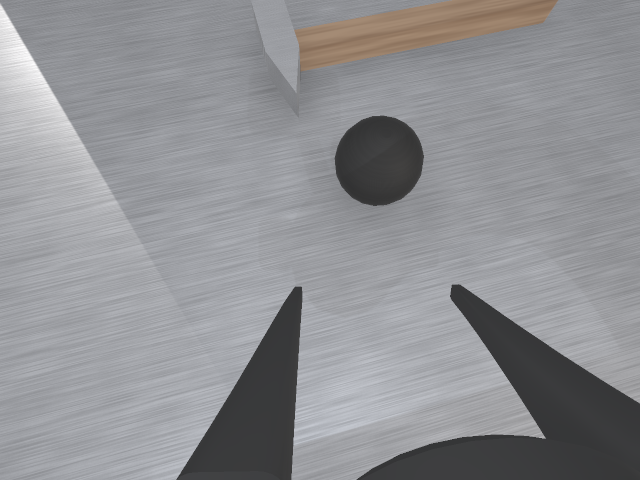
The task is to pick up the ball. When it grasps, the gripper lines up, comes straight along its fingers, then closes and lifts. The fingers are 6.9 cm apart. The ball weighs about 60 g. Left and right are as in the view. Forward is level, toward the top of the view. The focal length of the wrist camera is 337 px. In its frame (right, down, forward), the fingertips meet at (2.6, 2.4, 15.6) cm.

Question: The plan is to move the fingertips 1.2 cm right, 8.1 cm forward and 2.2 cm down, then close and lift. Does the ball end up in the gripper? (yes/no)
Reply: no

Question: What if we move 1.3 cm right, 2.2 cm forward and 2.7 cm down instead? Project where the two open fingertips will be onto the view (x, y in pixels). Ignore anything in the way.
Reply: (327, 263) and (450, 261)

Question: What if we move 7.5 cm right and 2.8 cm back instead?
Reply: (474, 356) and (630, 353)

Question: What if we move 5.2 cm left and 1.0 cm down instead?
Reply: (197, 296) and (338, 294)

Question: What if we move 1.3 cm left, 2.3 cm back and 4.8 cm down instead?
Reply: (283, 349) and (403, 347)

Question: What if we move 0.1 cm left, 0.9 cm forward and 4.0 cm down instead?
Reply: (304, 291) and (422, 290)

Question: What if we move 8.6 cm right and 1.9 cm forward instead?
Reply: (480, 254) and (621, 252)
